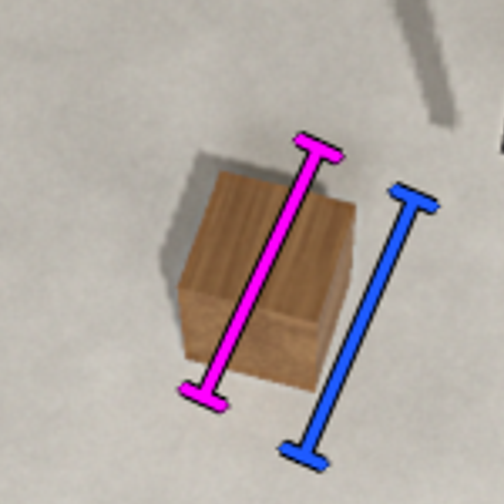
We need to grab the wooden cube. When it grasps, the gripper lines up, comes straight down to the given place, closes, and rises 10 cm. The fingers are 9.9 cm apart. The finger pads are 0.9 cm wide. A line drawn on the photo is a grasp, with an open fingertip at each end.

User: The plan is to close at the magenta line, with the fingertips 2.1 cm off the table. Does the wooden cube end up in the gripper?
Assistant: Yes
